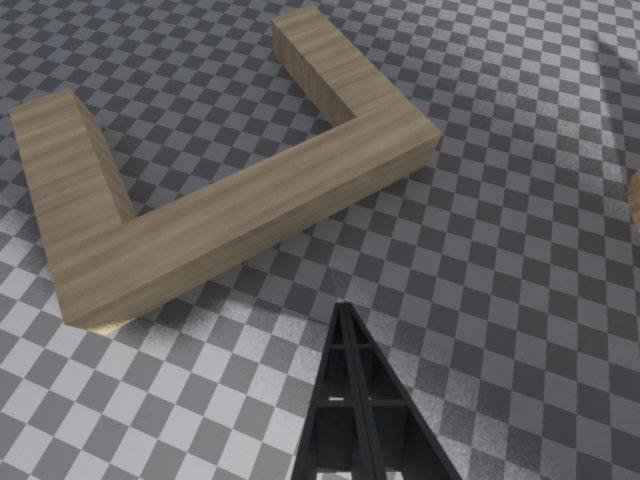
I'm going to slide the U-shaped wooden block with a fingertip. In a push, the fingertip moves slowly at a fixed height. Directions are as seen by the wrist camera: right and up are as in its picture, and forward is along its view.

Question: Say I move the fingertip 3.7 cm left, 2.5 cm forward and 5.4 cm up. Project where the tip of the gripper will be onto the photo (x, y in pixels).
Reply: (258, 190)

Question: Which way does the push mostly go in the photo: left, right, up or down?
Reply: up

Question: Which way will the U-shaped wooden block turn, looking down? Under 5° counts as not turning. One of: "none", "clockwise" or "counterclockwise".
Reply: none

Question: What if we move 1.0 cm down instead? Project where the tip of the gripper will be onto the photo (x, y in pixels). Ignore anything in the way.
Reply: (342, 344)

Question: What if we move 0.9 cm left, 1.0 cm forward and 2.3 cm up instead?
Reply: (319, 260)

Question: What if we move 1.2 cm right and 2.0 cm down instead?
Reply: (374, 373)
